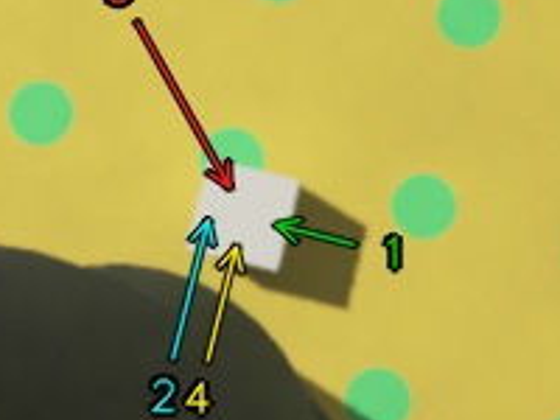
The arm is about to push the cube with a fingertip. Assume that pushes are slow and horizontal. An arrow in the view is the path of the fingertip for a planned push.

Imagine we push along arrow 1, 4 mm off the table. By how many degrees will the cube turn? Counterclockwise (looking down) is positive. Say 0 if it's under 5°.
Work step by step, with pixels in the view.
The push goes from [354, 244] to [276, 225].
In the view, it goes mostly left.
The center of mass is at [246, 215].
The push's line passes through the center of mass.
Pushing left, through the center of mass, slides it with almost no turn.
Answer: 0
